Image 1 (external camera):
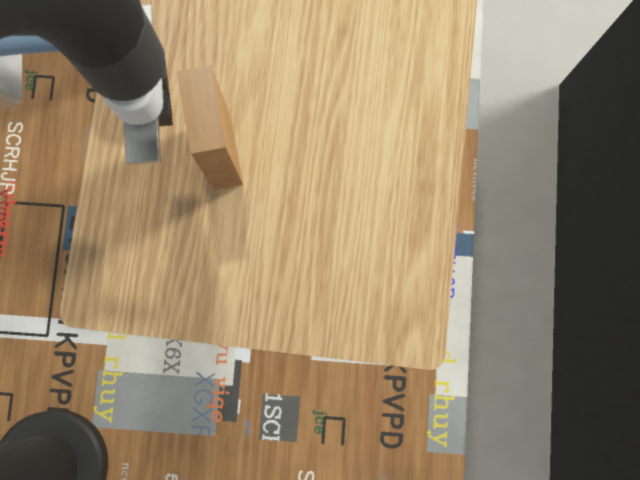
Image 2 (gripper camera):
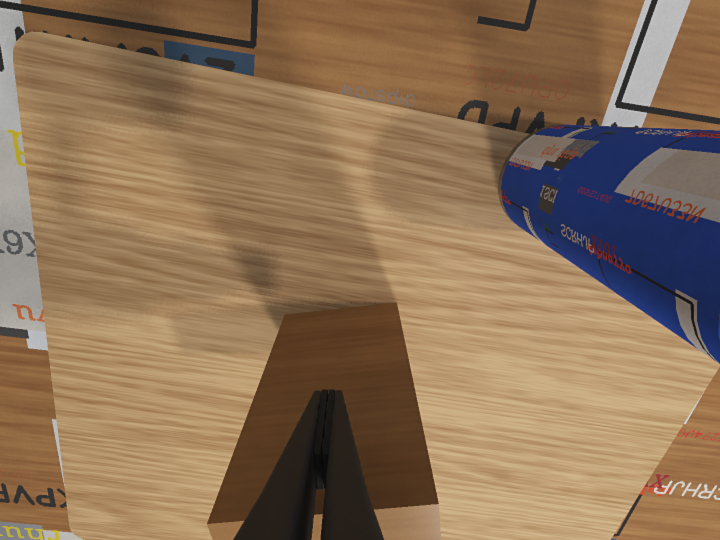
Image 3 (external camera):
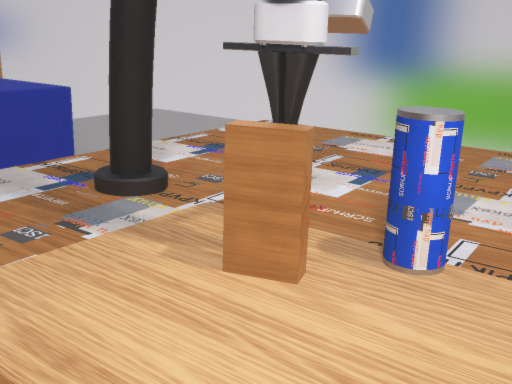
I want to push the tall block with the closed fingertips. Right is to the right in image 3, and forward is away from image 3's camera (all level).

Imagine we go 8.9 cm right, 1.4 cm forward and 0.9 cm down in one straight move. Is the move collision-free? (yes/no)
no
